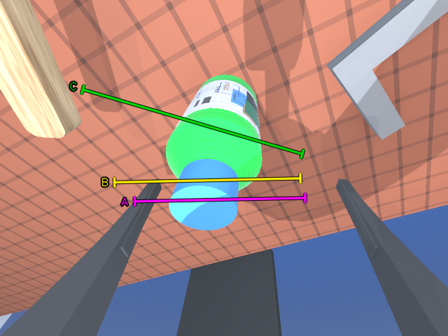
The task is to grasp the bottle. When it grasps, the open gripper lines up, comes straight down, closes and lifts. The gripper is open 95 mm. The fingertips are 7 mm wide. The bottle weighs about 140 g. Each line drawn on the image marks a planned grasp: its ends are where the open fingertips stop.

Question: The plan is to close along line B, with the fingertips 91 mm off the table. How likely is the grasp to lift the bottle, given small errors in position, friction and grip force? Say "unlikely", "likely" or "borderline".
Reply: likely
